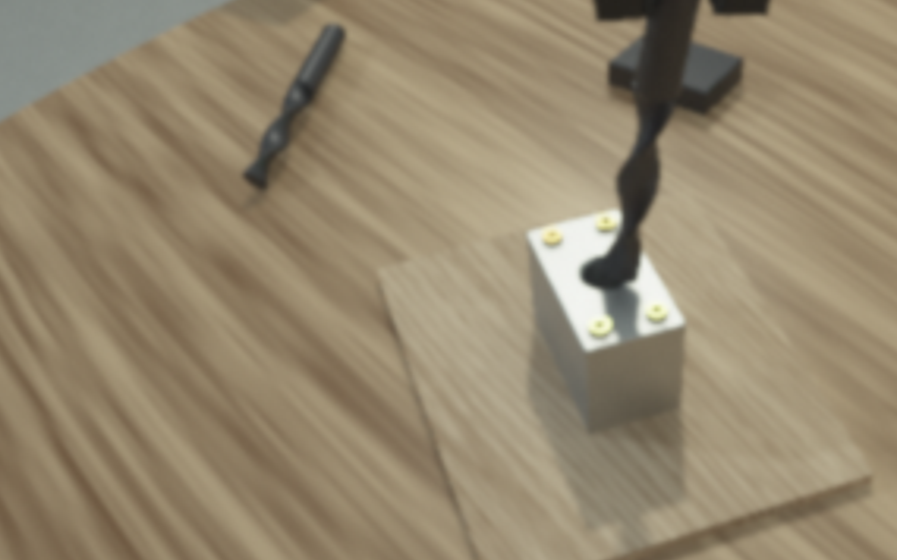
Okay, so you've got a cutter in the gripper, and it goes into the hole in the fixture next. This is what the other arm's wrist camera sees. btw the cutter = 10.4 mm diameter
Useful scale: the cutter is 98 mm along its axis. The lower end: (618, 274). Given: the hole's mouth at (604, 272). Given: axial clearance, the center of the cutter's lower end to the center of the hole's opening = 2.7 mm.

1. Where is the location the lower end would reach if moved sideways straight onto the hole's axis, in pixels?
(604, 264)
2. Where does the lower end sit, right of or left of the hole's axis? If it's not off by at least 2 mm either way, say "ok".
right
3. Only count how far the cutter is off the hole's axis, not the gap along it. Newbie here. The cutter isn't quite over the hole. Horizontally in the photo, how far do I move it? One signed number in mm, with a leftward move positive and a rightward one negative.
+3.6 mm
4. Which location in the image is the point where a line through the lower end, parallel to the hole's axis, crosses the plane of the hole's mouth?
(618, 281)
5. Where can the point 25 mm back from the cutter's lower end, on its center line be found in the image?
(634, 195)
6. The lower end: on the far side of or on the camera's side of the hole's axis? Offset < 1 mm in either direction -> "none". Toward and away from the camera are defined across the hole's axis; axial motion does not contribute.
camera's side
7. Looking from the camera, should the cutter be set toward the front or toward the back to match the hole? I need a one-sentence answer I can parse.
It should be set toward the back.
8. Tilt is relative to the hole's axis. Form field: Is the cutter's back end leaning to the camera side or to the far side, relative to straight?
The back end leans 2° to the far side.
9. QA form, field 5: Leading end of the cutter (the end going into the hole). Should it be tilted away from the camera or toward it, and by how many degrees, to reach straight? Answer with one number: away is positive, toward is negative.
2°
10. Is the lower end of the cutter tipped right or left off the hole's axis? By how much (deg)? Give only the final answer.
9° left
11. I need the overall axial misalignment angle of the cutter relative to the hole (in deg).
9
